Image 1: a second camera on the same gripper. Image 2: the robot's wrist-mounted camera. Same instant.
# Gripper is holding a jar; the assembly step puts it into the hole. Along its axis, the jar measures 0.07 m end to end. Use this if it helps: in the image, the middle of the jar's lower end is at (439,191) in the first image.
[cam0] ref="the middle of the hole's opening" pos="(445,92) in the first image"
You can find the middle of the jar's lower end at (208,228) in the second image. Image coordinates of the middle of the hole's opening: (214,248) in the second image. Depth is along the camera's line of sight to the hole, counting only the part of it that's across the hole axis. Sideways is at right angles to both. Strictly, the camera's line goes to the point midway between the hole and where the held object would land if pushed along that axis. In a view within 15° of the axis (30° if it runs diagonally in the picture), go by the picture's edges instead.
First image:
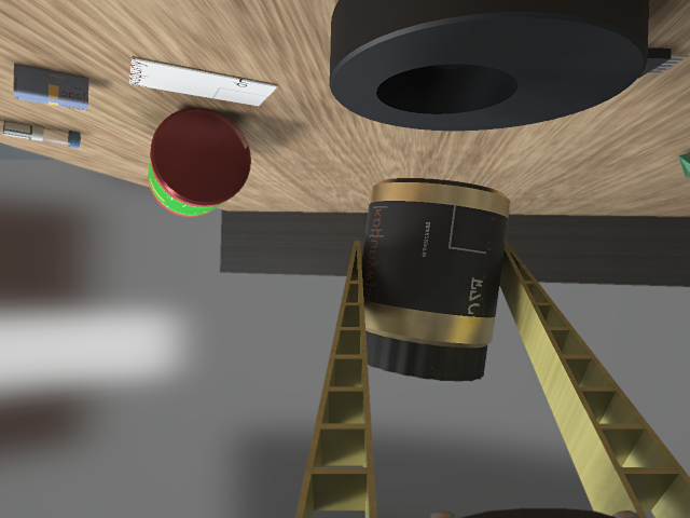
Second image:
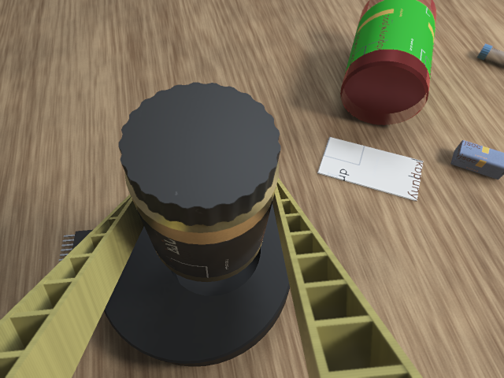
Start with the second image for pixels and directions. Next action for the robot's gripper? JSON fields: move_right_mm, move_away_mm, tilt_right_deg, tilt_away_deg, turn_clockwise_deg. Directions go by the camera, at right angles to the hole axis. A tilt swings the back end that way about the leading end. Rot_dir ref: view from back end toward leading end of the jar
{"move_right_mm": -0.7, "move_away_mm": 6.0, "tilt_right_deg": -6, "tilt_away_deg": 1, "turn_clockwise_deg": 0}
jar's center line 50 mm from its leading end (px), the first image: (423,314)
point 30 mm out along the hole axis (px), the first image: (442,164)
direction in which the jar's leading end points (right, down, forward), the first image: [0.13, -0.99, -0.01]
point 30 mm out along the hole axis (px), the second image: (207,228)
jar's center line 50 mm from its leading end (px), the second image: (204,172)
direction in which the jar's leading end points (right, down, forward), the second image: [-0.06, 0.51, 0.86]
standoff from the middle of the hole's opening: 42.0 mm
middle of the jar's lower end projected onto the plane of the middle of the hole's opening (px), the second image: (218,257)
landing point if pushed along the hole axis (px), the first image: (442,87)

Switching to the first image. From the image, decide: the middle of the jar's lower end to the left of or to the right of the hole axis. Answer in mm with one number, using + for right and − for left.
-1.1

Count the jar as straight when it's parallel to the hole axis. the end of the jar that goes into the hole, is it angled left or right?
right

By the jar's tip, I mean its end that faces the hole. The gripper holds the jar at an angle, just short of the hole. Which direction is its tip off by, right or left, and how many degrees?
Right, 6 degrees
